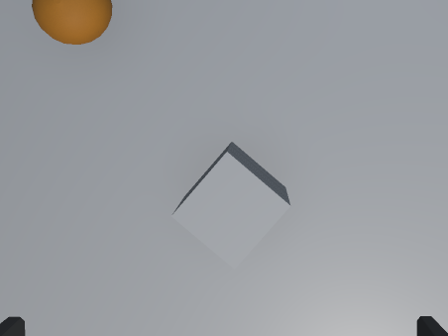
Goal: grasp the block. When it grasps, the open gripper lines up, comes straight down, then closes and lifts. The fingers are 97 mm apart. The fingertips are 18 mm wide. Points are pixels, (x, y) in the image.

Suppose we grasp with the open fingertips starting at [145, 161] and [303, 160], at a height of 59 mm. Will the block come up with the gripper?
No
